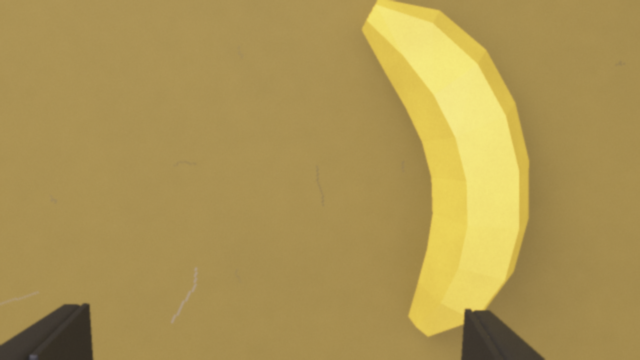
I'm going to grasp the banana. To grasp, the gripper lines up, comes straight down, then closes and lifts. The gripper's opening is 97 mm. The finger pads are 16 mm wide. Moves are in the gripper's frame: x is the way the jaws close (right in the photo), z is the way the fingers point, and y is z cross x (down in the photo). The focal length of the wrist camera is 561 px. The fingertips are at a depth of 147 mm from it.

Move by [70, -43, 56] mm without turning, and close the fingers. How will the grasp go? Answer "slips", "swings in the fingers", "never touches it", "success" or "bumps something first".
success

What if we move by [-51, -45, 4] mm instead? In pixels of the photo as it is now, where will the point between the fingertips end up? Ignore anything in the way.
[79, 160]
